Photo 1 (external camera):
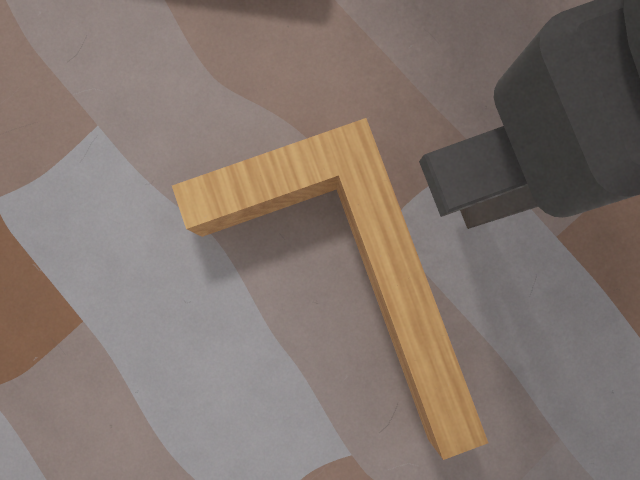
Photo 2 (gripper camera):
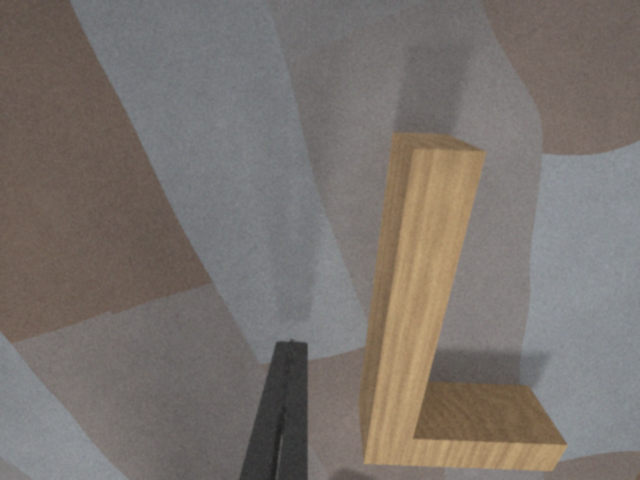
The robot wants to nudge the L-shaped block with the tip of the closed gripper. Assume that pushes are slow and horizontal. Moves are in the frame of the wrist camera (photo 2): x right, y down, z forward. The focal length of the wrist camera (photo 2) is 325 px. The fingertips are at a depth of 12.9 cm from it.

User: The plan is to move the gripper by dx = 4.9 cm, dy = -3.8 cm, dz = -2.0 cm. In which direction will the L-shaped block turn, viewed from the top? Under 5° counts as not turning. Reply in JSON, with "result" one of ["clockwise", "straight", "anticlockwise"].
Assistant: {"result": "clockwise"}
